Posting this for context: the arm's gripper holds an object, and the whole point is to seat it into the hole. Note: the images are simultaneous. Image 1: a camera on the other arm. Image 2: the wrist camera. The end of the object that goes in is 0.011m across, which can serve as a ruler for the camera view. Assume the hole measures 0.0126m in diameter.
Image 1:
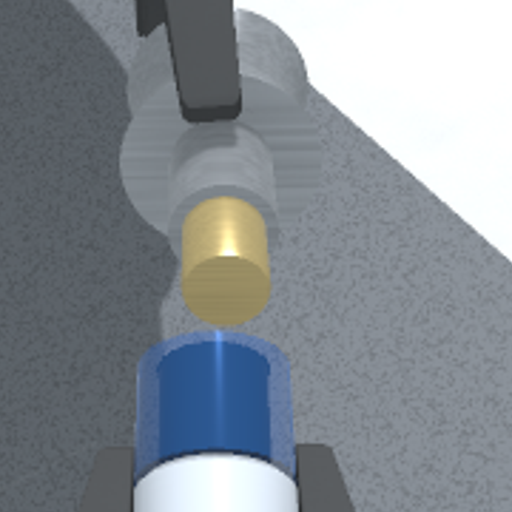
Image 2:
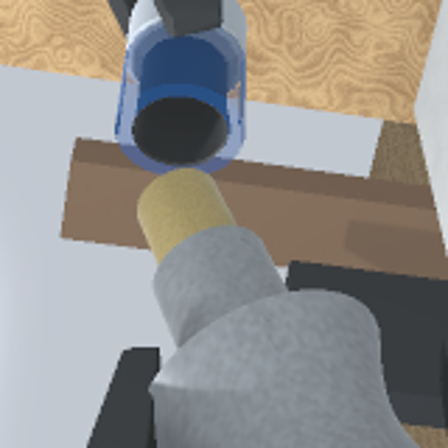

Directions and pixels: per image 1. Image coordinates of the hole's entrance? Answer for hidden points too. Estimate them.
(213, 370)
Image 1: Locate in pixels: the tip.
(226, 291)
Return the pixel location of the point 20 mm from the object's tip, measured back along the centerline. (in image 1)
(222, 204)
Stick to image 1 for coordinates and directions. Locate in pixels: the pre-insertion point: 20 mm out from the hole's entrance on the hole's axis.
(211, 229)
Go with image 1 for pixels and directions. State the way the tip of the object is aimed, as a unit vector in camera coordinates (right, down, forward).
[0.01, 0.44, -0.90]
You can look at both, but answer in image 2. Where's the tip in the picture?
(175, 198)
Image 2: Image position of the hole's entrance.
(180, 132)
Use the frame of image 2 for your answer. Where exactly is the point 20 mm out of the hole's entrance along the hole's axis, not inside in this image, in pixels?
(171, 244)
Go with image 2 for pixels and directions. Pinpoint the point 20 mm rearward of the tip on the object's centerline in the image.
(229, 312)
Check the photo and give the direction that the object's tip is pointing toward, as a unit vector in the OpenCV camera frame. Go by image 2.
[-0.38, -0.52, 0.76]
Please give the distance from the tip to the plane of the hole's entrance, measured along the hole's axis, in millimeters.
10.8
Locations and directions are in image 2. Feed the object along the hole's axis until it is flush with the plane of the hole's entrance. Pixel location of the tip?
(180, 141)
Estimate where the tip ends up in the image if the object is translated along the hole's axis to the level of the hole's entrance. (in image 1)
(228, 370)
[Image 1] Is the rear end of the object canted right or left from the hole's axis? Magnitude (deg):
1° left
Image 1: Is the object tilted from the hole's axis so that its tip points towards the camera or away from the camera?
towards
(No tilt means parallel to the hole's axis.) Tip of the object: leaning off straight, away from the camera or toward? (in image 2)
Away
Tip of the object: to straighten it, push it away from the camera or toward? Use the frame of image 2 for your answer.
Toward
